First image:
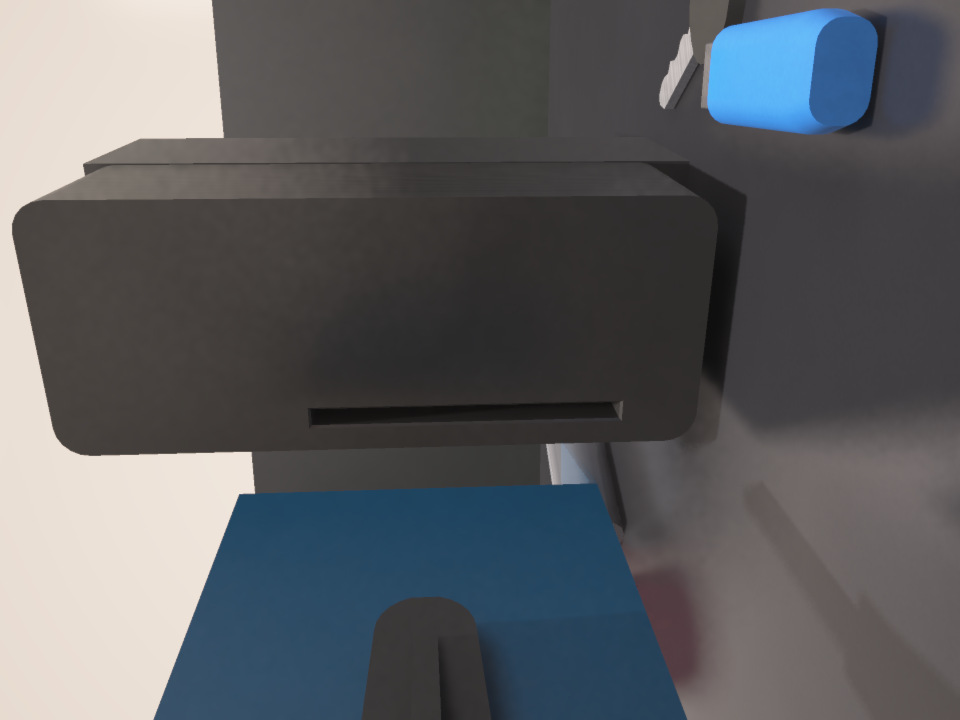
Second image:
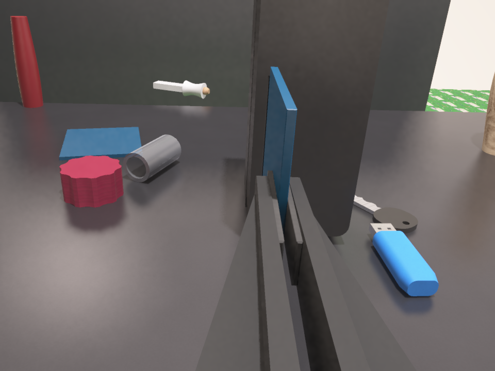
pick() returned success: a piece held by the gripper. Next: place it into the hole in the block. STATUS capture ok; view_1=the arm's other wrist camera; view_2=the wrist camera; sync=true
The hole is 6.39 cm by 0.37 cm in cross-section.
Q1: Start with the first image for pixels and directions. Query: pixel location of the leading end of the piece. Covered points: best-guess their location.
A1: (420, 494)
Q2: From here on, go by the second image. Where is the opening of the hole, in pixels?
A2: (268, 145)
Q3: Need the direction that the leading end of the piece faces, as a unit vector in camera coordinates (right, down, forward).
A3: [-0.02, -0.43, 0.90]
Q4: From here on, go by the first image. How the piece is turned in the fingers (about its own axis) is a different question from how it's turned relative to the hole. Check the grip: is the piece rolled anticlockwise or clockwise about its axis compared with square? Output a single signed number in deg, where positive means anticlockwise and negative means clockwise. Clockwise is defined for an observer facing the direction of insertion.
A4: 0
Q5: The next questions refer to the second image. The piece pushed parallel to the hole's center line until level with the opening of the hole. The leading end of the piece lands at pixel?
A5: (264, 125)
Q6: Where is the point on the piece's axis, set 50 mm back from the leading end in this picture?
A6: (278, 205)
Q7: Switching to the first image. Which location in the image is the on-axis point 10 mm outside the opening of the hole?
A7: (470, 436)
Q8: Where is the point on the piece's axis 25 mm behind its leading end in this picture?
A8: (420, 581)
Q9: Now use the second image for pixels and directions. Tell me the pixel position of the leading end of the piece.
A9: (268, 146)
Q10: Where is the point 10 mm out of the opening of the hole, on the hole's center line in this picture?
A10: (269, 153)
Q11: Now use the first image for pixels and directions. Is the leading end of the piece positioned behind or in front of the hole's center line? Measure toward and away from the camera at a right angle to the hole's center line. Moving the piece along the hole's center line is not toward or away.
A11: behind
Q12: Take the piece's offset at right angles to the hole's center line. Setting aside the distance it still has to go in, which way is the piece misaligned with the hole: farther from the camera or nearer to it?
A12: Farther
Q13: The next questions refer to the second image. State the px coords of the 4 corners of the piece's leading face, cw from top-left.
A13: (270, 66), (277, 67), (265, 214), (259, 214)
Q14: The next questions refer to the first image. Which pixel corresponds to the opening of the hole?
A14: (467, 414)
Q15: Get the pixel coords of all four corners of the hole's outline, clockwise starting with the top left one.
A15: (310, 410), (620, 402), (619, 418), (311, 426)
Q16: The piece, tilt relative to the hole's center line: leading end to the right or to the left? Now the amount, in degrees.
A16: 0°
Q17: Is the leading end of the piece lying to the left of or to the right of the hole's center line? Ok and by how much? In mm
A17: left, 9.8 mm
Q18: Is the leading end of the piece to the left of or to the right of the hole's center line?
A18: left
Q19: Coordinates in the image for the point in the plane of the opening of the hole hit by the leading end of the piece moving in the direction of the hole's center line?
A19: (420, 425)
